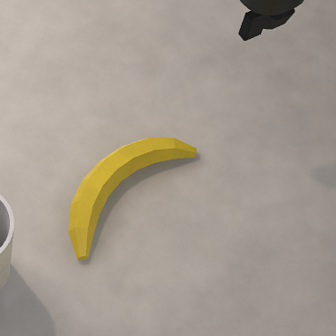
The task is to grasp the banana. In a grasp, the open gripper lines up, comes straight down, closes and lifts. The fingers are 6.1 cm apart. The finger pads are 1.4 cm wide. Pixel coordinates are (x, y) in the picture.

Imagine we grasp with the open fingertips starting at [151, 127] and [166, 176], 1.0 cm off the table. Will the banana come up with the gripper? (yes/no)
yes
